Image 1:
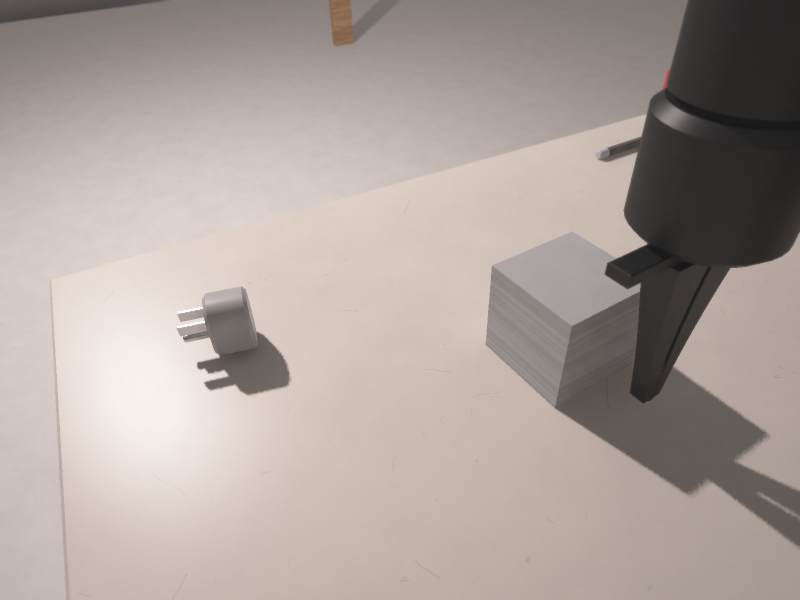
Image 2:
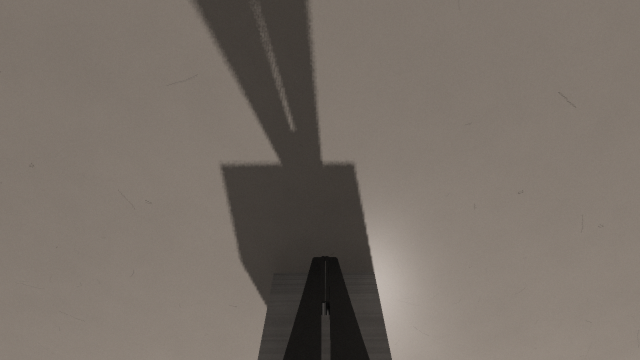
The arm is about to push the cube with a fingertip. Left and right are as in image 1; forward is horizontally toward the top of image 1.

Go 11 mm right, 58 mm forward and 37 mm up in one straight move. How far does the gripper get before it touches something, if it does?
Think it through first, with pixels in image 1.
Path of the gripper's tip: (643, 395) to (645, 259)
Height above the table: 19 mm to 56 mm
After 37 mm, a finger hits the cube at (640, 314).
Answer: About 37 mm
